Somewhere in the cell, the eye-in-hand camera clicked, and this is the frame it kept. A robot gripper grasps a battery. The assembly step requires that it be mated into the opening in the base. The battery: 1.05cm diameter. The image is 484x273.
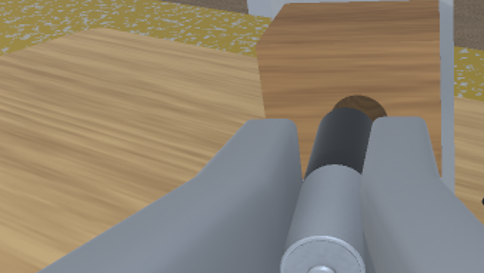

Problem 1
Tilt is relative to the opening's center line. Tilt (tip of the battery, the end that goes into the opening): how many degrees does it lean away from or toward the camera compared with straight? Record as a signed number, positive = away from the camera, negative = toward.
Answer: 3°

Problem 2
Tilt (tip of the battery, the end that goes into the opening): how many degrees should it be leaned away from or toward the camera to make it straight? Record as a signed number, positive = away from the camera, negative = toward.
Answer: -3°

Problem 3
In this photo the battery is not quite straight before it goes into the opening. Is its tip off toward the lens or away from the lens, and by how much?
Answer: Away from the lens, 3°

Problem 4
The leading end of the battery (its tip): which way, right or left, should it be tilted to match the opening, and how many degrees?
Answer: Right, 2°

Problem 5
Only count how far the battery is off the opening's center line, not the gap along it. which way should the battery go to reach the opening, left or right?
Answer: right
